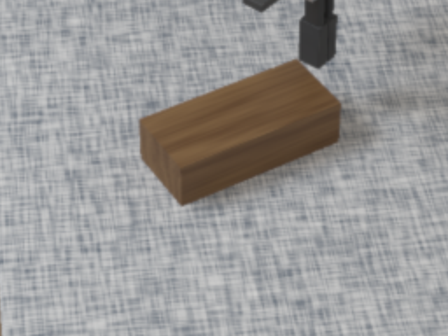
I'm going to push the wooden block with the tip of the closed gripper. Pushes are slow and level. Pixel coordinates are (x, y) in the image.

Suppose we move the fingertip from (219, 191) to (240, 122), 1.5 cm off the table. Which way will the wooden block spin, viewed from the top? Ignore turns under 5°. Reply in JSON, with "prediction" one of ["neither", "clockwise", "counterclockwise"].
{"prediction": "clockwise"}
